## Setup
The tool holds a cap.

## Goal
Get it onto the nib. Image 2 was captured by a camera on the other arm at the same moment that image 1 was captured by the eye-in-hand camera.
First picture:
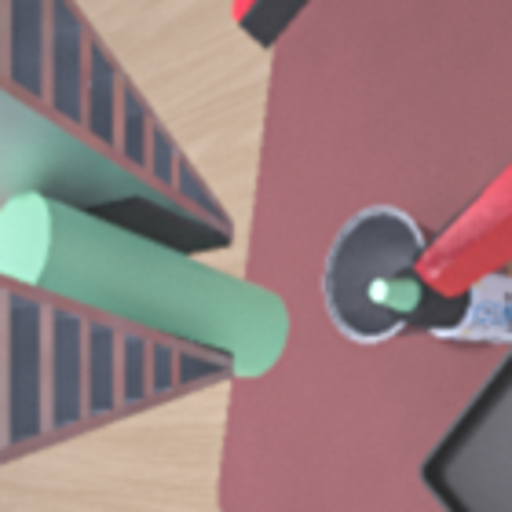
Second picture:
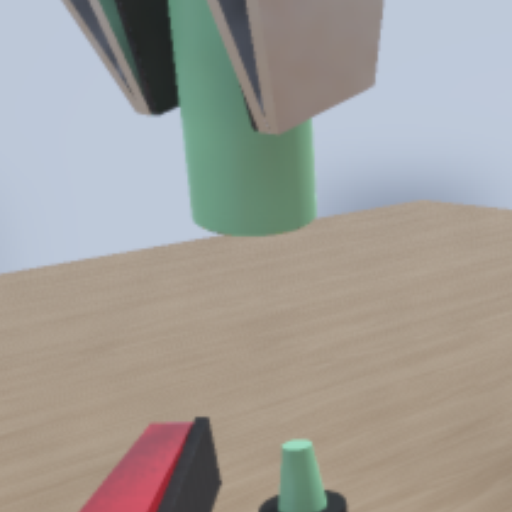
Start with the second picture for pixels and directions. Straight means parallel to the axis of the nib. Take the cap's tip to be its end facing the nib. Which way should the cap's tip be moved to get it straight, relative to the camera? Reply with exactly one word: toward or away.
toward
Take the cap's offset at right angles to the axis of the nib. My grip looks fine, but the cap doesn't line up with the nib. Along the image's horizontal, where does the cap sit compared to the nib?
To the left of it.
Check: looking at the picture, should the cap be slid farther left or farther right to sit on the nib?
Farther right
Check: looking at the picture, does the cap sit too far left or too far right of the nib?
Too far left
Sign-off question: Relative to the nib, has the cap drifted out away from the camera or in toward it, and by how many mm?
Out away from the camera, 10.8 mm
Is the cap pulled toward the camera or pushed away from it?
pushed
